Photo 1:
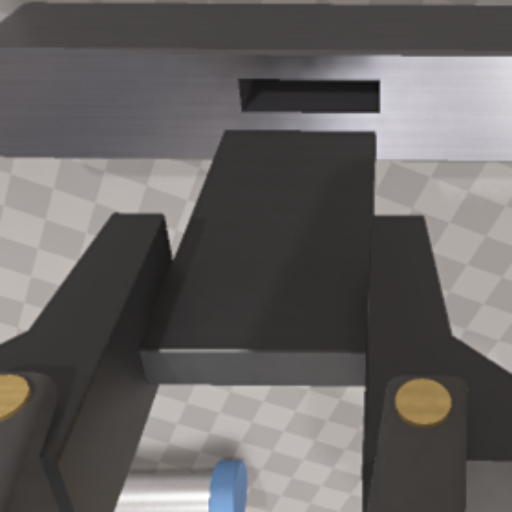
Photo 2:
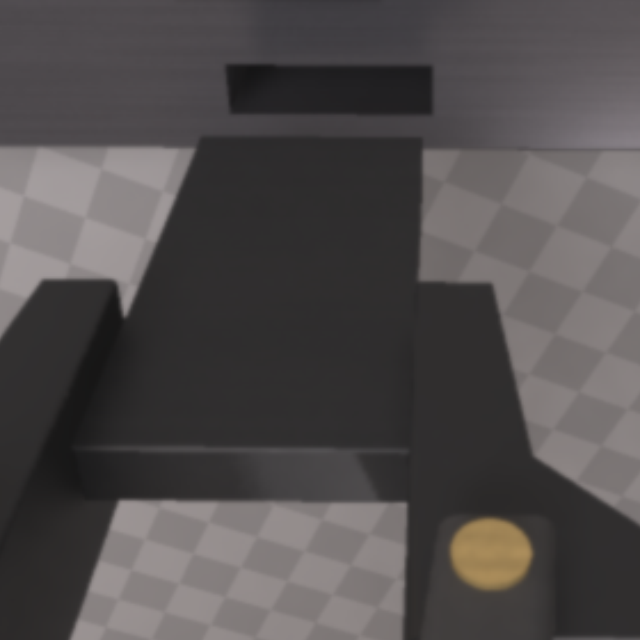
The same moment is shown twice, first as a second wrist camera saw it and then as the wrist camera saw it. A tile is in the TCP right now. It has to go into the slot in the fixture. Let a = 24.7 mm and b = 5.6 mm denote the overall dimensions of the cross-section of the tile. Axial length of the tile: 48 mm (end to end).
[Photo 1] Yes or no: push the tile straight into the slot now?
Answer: Yes. It's lined up and straight, so guide it straight in.
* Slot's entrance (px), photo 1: (310, 96)
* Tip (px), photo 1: (301, 144)
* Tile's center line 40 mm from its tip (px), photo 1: (265, 318)
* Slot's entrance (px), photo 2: (330, 90)
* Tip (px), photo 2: (313, 157)
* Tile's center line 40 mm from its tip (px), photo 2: (260, 404)
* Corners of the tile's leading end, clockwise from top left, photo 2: (201, 134), (423, 136), (423, 179), (206, 177)
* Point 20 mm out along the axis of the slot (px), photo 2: (313, 169)
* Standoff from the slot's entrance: 17.3 mm
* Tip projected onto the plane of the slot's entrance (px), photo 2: (328, 90)
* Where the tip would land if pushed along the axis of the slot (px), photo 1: (311, 96)
